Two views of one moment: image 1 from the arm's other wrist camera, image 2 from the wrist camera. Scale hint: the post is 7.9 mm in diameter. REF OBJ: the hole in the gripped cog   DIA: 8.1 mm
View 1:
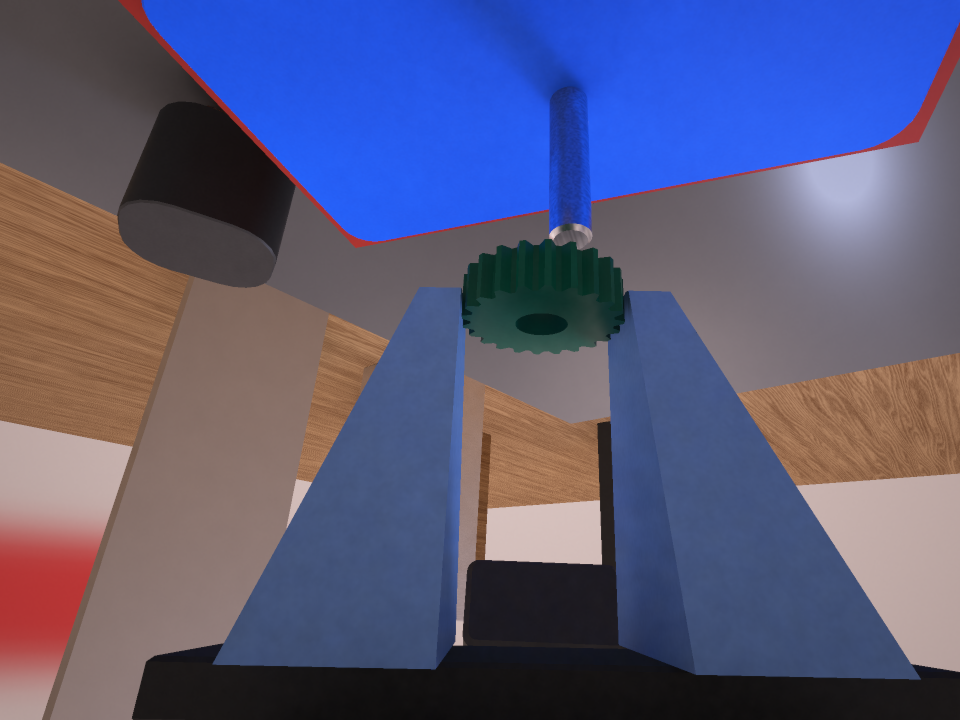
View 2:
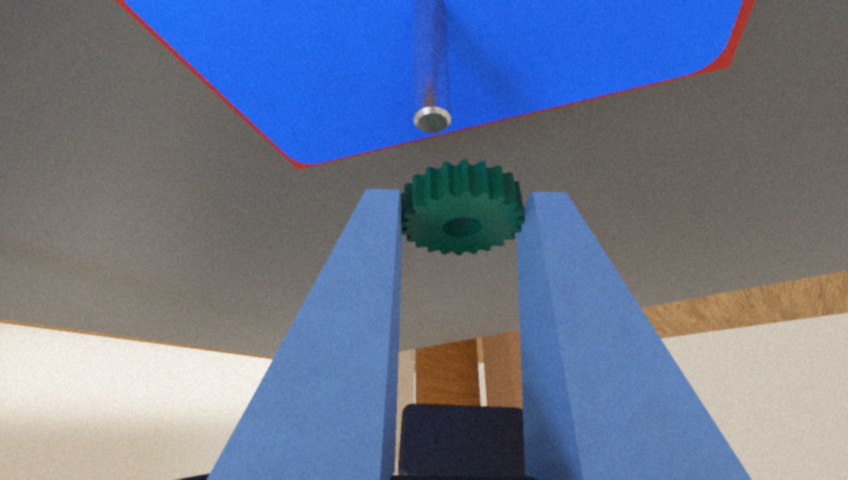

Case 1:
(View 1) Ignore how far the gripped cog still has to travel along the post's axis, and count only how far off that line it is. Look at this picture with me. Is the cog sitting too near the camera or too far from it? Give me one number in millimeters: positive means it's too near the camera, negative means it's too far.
+7.7 mm

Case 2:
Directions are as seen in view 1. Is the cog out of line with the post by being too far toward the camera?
Yes

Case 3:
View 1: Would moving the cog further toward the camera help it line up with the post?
No

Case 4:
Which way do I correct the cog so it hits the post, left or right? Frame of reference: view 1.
right

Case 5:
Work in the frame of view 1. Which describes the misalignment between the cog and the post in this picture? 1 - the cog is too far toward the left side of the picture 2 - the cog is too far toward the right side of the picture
1

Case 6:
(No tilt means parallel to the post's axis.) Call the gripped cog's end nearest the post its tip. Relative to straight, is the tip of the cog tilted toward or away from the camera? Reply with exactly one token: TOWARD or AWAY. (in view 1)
TOWARD
